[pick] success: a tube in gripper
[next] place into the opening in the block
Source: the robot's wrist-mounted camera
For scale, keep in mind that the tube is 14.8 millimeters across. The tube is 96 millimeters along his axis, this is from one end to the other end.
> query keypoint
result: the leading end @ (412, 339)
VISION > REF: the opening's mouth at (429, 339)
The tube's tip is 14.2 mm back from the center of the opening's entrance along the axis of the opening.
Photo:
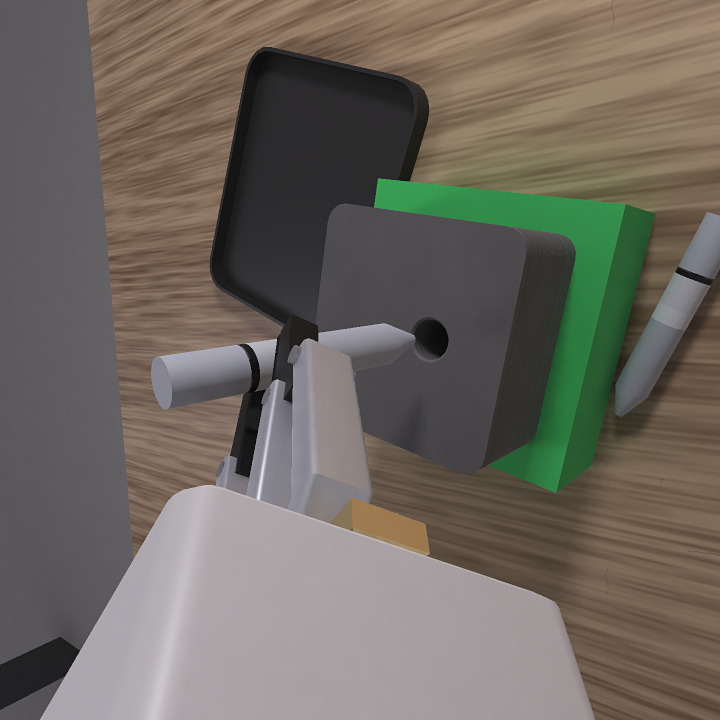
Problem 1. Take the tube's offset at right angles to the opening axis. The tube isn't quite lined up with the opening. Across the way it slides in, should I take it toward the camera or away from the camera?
away
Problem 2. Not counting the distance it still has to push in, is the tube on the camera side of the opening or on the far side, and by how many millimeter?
On the camera side, 1.6 mm.
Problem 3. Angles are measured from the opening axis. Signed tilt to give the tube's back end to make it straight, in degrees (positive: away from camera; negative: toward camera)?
-12.9°
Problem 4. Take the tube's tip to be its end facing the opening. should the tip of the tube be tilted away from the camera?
yes
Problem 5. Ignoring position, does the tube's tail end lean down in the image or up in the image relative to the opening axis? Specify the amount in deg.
0.8° down
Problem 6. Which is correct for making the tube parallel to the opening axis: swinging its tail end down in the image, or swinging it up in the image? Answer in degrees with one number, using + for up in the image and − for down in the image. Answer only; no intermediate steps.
0.8
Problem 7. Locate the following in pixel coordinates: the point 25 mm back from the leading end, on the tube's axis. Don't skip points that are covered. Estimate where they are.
(360, 348)
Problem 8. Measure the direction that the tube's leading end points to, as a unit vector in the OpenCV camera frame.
[0.78, -0.15, 0.61]
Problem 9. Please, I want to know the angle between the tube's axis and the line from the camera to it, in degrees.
46.8
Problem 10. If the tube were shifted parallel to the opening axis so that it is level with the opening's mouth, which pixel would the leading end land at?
(432, 336)
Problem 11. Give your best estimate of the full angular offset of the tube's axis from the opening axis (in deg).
12.9
